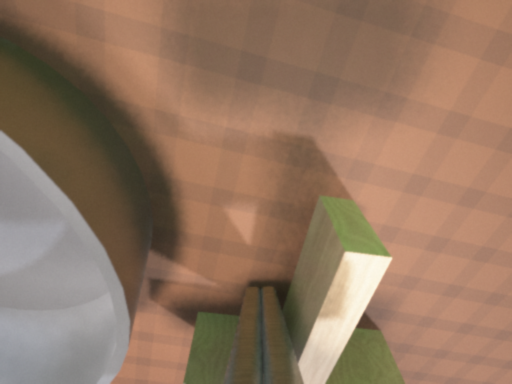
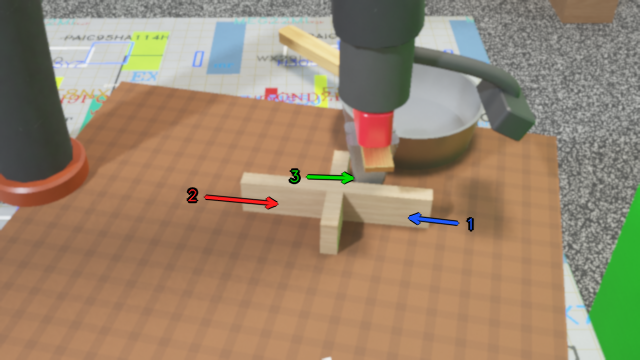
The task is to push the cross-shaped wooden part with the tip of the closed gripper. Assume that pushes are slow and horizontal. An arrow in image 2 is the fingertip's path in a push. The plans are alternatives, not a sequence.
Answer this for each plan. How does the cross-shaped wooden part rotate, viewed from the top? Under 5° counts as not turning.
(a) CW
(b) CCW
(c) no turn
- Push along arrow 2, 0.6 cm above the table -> c
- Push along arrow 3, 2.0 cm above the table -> a
